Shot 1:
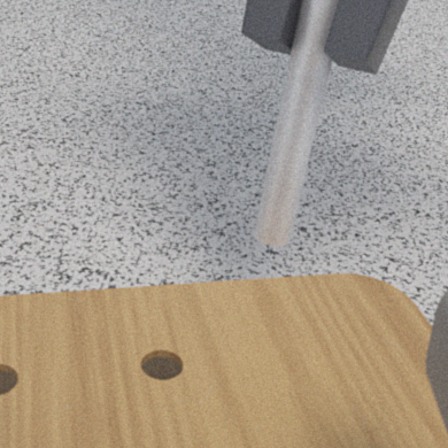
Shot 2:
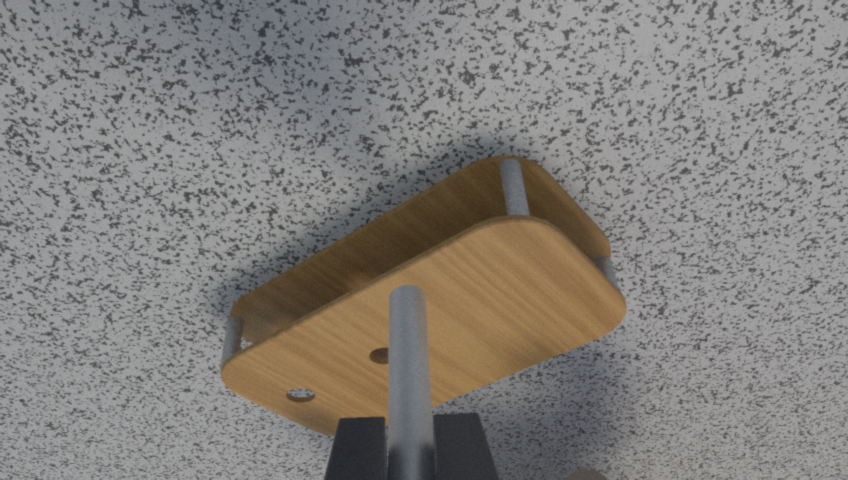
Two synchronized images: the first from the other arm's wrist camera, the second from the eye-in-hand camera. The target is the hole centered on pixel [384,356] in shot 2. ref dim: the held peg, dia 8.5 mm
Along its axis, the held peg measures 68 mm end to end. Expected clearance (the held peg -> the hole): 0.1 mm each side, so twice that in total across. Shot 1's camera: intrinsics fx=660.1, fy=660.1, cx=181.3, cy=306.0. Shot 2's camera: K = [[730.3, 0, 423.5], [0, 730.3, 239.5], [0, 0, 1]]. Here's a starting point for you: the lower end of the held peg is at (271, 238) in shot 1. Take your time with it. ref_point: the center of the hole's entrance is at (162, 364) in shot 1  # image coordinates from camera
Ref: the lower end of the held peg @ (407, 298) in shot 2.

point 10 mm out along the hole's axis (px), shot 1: (164, 327)
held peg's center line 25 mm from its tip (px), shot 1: (294, 133)
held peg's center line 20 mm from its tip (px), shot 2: (409, 365)
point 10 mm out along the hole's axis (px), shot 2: (385, 387)
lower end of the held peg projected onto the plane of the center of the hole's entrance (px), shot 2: (406, 263)
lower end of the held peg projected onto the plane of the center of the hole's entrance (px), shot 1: (264, 274)
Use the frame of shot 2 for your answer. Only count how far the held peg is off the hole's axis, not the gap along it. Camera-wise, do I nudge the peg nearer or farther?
farther
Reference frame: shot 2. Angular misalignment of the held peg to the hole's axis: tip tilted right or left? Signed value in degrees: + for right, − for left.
+1
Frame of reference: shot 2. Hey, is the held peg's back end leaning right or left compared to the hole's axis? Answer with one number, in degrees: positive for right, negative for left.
-1
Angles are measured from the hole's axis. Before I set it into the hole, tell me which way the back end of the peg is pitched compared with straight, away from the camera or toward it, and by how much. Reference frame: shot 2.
Toward the camera by 10°
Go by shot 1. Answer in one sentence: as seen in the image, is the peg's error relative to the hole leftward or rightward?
Its error is rightward.
